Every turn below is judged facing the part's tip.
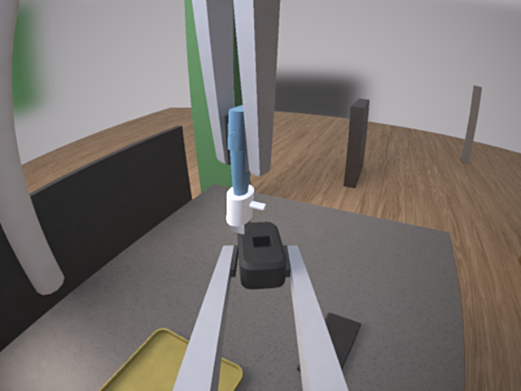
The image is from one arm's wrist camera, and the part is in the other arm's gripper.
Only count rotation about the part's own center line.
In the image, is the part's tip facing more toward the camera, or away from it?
away
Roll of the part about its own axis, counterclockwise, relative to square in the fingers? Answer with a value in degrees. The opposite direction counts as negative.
-26
